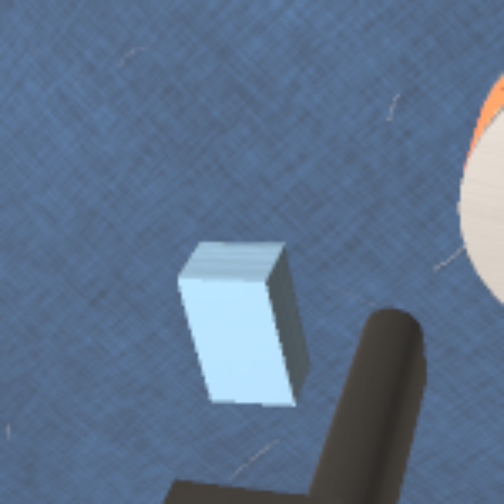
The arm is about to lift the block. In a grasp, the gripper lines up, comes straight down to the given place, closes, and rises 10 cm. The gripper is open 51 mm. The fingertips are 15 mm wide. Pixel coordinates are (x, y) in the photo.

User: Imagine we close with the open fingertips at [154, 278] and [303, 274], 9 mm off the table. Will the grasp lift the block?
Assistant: Yes.
